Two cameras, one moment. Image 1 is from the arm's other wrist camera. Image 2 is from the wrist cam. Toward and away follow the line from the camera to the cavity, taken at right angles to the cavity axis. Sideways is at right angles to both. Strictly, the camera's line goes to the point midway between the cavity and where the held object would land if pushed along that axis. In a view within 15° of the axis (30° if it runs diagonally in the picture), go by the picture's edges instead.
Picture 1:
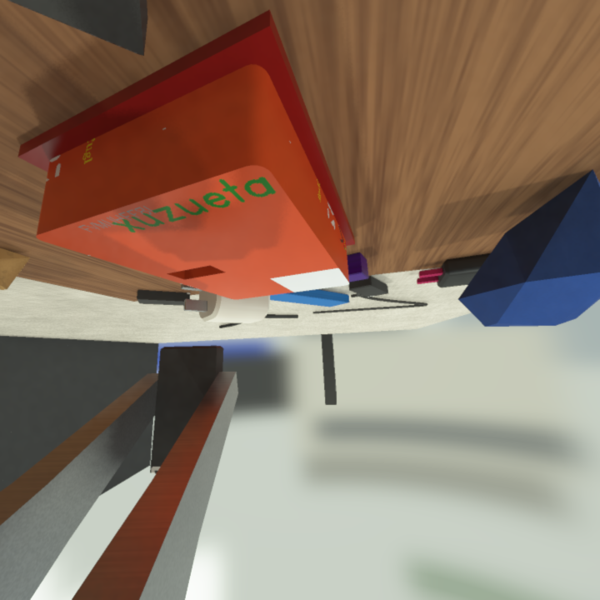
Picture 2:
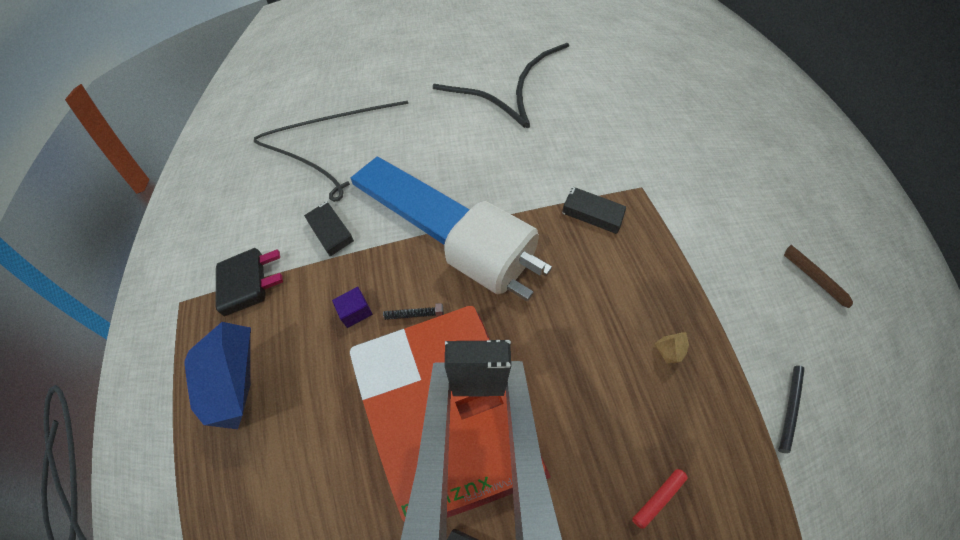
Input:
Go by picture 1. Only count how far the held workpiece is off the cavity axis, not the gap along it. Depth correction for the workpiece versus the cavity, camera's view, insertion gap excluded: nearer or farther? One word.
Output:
nearer

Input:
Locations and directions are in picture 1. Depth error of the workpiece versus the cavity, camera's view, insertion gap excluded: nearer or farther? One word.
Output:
farther

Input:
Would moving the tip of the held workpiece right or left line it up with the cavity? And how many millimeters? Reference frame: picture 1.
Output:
left, 0.1 mm

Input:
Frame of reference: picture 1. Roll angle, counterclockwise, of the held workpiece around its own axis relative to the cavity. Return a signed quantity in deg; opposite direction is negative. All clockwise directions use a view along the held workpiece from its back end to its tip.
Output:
-20

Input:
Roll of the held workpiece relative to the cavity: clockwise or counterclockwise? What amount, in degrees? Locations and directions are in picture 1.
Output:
clockwise, 20 deg
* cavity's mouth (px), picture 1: (196, 273)
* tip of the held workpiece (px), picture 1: (193, 346)
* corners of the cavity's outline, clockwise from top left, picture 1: (166, 273), (210, 265), (226, 272), (184, 279)
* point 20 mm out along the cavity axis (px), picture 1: (194, 320)
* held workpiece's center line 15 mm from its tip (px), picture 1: (191, 385)
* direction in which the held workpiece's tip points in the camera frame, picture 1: [-0.02, -0.98, 0.20]
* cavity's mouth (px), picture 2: (479, 403)
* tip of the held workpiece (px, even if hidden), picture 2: (478, 386)
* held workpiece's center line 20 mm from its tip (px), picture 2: (478, 373)
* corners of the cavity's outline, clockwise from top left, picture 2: (454, 401), (496, 386), (503, 403), (461, 420)
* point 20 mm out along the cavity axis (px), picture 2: (478, 394)
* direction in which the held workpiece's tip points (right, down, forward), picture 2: [0.00, 0.51, 0.86]
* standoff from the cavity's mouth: 30.4 mm
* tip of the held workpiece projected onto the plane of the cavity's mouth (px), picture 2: (479, 401)
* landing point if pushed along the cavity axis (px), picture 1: (196, 273)

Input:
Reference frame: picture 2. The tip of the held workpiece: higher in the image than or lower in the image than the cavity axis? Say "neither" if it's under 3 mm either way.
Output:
neither

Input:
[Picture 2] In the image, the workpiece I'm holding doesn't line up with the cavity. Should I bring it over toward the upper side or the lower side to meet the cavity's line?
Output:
lower

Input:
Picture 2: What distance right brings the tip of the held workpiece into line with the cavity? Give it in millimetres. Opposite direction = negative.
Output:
-0.3

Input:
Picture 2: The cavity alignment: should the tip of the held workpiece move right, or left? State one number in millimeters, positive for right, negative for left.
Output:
-0.3
